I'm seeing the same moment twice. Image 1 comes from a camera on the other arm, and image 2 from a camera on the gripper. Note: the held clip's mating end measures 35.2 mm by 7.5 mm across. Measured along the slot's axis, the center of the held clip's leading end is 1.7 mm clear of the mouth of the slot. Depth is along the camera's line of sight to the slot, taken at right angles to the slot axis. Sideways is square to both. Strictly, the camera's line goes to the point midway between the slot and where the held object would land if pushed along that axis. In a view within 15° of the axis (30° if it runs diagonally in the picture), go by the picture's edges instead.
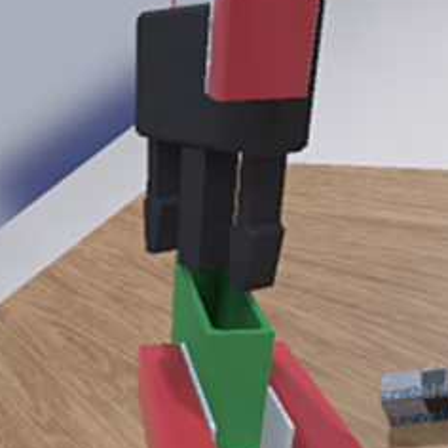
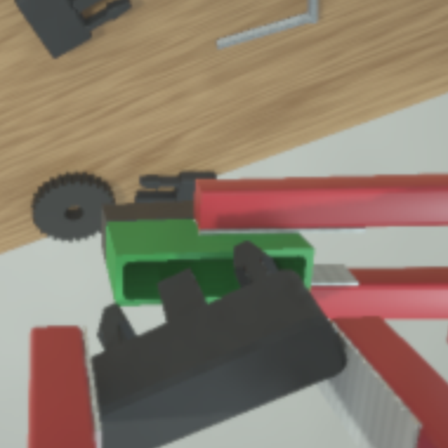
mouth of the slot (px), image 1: (218, 287)
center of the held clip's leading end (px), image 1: (203, 266)
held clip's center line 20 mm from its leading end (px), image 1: (209, 161)
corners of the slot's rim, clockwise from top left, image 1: (182, 255), (222, 254), (264, 329), (212, 330)
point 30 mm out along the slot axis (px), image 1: (232, 119)
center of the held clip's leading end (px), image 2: (181, 290)
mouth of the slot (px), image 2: (213, 278)
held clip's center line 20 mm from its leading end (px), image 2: (192, 329)
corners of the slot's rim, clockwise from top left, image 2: (122, 261), (307, 254), (302, 294), (122, 300)
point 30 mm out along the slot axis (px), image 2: (248, 338)
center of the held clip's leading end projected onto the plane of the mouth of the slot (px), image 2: (179, 287)
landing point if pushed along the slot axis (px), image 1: (202, 275)

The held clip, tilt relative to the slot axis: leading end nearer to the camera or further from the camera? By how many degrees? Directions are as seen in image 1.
3 degrees nearer

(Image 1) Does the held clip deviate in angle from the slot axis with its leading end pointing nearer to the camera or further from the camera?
nearer

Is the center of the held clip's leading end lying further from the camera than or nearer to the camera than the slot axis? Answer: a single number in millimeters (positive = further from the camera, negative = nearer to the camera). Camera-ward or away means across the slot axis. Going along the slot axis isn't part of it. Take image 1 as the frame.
6

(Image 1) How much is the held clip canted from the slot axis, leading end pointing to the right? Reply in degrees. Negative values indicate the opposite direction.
1

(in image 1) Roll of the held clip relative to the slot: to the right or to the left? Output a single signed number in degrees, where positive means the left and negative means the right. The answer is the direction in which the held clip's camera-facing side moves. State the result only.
-27

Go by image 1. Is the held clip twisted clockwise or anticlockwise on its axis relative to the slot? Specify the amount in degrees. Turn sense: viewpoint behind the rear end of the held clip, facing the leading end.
27 degrees anticlockwise

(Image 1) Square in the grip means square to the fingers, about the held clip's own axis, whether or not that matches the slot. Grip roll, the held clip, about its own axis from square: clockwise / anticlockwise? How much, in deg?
27 degrees anticlockwise

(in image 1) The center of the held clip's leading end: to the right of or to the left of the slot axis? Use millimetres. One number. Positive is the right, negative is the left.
-3
